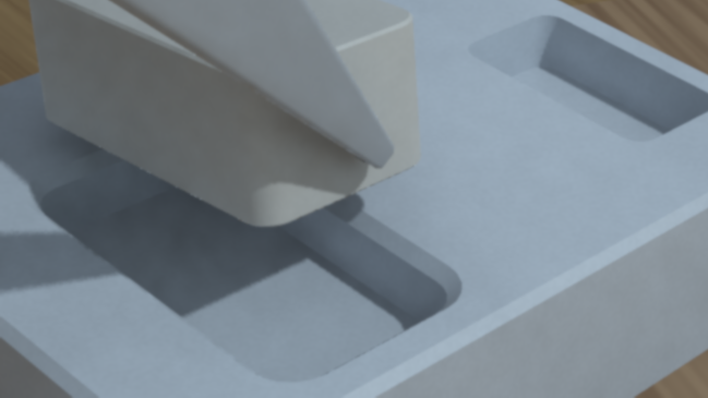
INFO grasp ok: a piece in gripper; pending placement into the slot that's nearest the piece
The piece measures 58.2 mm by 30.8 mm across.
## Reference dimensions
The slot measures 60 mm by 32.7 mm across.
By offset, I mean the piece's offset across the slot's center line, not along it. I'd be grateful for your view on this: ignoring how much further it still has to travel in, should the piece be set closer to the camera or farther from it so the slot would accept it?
closer
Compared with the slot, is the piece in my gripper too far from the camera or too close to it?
It's too far from the camera.
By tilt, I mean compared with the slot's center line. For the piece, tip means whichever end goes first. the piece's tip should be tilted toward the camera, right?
no
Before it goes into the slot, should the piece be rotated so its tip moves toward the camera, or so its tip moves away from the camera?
It should be rotated so its tip moves away from the camera.
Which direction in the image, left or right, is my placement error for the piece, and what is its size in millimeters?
Left, 1.6 mm
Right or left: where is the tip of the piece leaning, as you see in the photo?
right
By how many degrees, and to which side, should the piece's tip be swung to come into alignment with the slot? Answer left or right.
5 degrees, left
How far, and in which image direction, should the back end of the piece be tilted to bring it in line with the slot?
5° to the right
